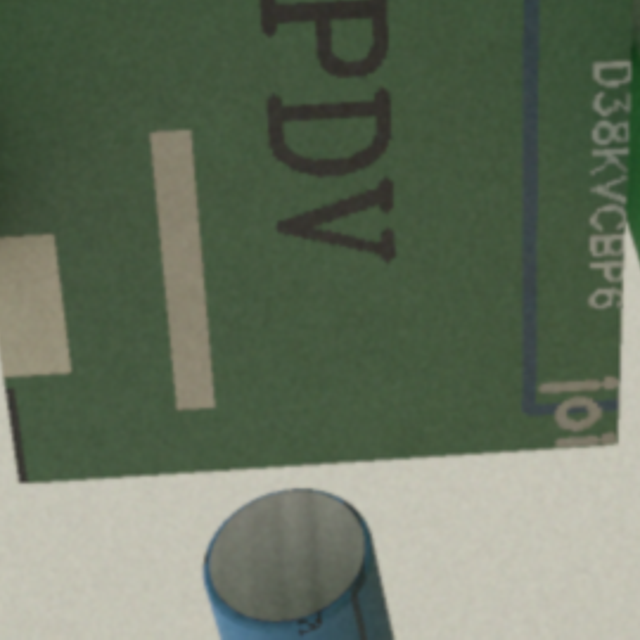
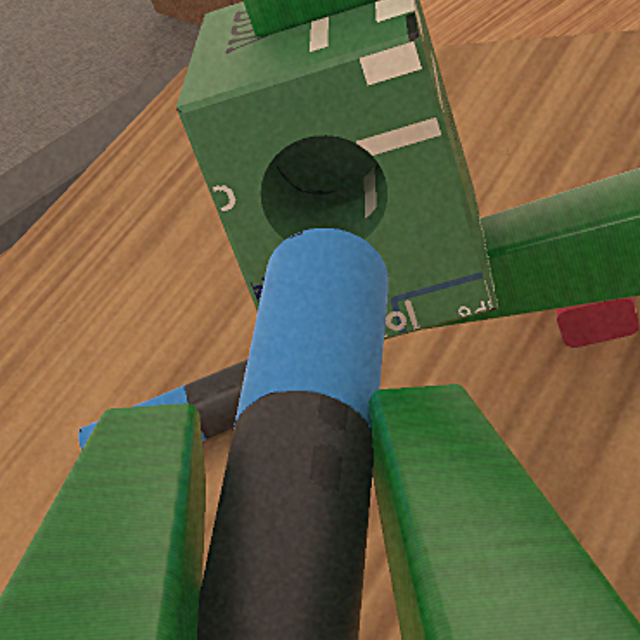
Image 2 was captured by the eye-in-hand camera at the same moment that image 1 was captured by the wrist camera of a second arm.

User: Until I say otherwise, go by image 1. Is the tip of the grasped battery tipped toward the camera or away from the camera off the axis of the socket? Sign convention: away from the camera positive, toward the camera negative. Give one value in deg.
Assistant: -7
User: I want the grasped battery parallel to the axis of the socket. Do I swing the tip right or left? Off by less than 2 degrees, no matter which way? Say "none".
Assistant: Right
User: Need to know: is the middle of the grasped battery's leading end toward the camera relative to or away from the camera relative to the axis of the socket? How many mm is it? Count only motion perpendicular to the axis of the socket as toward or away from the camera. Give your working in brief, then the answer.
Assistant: Image 1: tip at [286, 553], socket at [268, 316]
Image 2: tip at [327, 276], socket at [324, 195]
Let g be the gap along the axis, d the offset away from image 1's camera, and s the offset to the right in image 1
s ≈ 0.1 mm
In image 1 it looks 14.0 mm out along the axis: 0.8 g - 0.6 d = 14.0
In image 2 it looks 0.5 mm across the axis (right is positive): -0.95 d + 0.31 s = 0.5
Solving: g = 17.1 mm, d = -0.5 mm
Final answer: Toward, 0.5 mm
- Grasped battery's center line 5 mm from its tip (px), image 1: [300, 606]
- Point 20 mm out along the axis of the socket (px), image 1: [286, 582]
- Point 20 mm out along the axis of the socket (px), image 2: [321, 292]
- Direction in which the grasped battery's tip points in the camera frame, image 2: [0.09, -0.63, 0.77]
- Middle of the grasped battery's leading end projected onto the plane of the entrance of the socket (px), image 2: [329, 195]
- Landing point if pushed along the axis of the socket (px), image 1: [271, 322]
